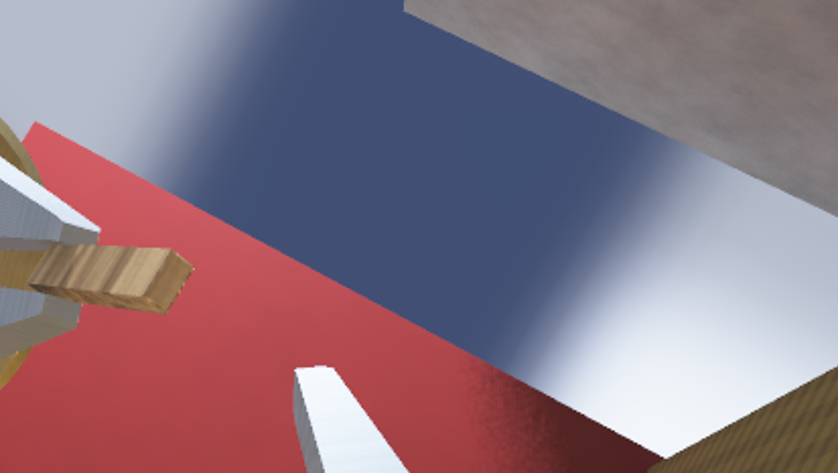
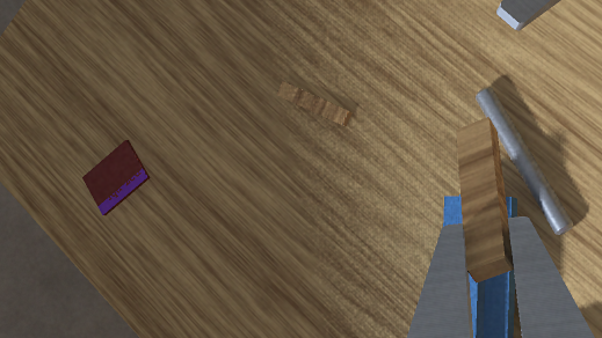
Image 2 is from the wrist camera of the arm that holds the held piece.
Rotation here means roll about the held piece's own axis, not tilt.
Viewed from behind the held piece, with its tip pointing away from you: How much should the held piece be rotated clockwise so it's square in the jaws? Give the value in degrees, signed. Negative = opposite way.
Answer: 20
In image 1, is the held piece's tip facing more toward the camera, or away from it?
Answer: toward
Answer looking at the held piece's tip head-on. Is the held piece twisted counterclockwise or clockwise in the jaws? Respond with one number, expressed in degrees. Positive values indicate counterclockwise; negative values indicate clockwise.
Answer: -20
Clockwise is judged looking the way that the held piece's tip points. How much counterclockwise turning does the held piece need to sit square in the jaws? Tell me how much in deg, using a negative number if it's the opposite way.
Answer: -20
